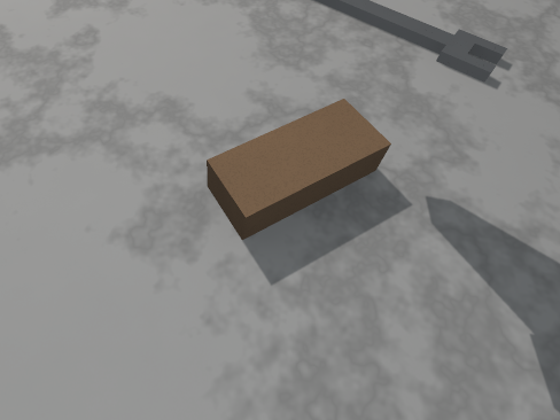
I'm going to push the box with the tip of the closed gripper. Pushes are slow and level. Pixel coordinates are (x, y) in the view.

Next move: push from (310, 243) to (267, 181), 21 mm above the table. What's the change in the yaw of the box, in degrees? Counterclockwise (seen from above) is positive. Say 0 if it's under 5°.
-24
